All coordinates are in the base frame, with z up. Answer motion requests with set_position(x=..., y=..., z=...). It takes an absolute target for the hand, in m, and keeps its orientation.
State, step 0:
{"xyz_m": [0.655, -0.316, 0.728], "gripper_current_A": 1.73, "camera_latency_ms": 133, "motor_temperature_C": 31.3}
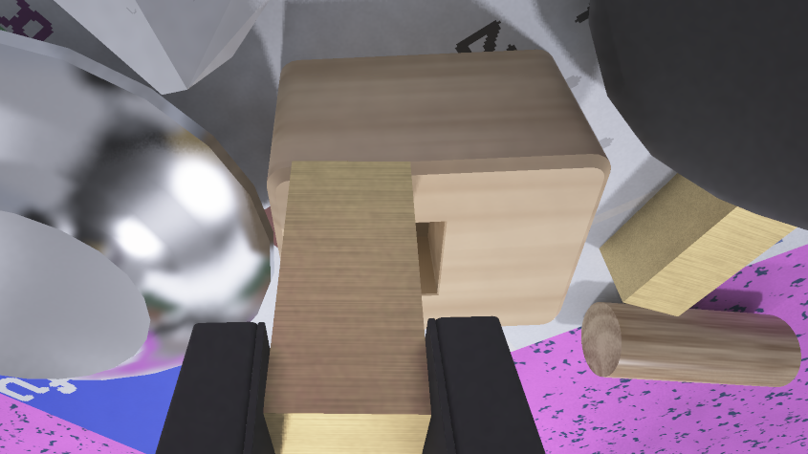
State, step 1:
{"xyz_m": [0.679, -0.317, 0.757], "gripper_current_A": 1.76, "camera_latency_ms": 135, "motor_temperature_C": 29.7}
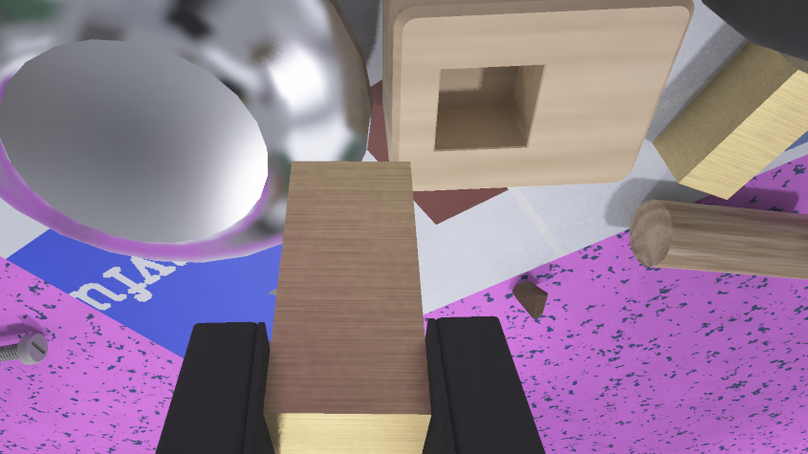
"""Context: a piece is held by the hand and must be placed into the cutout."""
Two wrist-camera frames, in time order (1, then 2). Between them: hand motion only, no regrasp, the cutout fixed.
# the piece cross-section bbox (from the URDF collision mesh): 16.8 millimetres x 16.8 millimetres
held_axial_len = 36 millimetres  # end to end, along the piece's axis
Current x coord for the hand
0.679
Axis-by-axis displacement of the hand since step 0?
[0.024, -0.001, 0.029]
